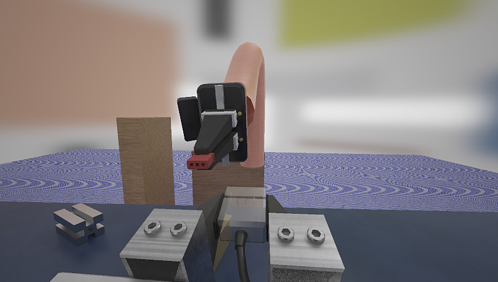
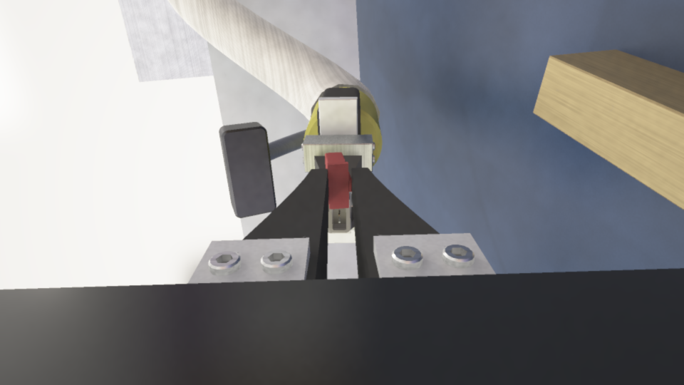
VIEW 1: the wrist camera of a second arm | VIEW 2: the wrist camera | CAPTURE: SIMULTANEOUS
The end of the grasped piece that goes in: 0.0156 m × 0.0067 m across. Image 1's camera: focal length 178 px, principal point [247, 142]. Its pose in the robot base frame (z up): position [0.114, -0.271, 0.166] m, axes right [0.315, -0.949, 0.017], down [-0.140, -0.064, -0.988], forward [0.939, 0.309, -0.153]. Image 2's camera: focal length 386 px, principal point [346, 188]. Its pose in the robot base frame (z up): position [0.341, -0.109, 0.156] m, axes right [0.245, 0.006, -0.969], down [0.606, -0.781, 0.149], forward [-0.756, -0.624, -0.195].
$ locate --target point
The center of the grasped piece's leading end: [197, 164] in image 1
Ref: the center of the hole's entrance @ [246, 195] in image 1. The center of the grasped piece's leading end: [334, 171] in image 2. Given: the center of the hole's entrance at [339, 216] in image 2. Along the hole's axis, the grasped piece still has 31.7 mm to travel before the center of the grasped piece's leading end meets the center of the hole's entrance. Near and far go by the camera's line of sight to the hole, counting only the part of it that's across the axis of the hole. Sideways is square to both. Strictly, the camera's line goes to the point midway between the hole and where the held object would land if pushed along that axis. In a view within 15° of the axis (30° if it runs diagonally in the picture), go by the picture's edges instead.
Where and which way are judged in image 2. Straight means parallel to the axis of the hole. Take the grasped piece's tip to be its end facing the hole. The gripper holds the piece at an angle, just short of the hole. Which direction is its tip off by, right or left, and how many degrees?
Left, 8.3 degrees

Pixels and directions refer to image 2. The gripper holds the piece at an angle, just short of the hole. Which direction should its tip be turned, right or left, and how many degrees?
Right, 8.3 degrees

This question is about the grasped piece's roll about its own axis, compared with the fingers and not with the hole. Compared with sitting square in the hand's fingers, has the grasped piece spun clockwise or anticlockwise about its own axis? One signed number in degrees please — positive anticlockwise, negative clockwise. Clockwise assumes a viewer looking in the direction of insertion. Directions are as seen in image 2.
0.1

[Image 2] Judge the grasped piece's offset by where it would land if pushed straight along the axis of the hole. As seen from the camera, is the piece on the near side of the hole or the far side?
near

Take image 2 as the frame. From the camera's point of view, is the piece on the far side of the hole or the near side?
The near side

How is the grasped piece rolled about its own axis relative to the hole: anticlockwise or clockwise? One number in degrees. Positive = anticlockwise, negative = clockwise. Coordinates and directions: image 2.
0.0

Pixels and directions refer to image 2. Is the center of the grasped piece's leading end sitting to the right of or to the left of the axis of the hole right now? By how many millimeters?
4 mm left

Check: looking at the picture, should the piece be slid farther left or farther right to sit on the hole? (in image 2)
Farther right

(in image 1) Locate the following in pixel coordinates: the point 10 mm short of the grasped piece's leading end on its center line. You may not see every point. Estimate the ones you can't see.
[201, 159]

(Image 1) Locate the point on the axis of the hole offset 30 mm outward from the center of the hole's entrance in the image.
[250, 166]

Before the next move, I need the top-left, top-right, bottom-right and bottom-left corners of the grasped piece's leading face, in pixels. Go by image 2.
[324, 152], [342, 151], [343, 188], [326, 190]

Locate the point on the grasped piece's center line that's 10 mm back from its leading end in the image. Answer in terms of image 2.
[336, 180]

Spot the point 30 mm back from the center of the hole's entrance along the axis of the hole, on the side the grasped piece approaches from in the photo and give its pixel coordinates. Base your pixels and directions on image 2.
[336, 250]

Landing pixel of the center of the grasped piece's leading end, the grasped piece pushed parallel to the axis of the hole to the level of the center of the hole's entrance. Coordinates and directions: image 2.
[337, 144]

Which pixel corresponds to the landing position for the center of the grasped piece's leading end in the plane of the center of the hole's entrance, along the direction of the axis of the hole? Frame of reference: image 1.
[178, 194]
